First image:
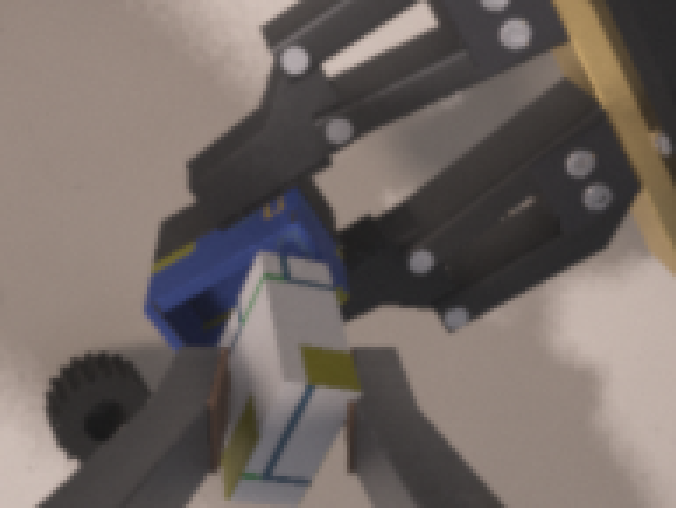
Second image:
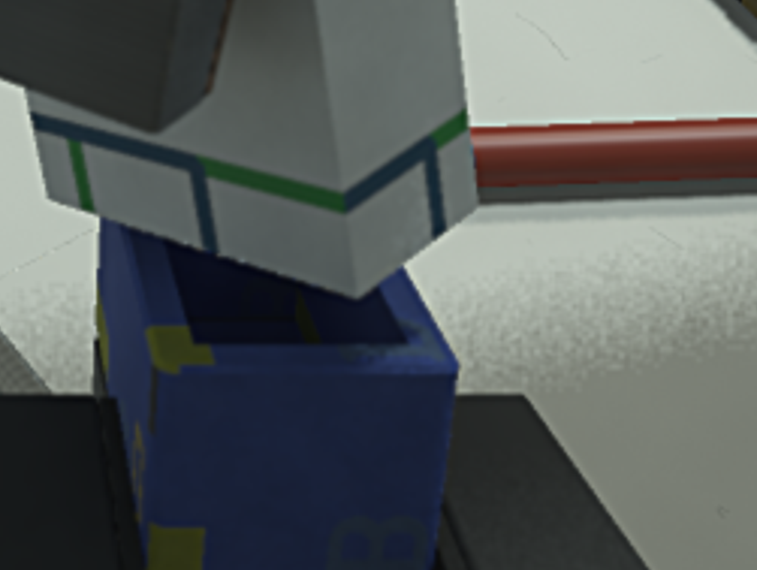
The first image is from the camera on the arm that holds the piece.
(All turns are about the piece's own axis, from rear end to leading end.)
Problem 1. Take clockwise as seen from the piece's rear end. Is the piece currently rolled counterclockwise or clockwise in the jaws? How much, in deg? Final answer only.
clockwise, 22°
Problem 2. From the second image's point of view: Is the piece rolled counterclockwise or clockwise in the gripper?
clockwise
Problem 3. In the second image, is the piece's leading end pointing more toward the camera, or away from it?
away
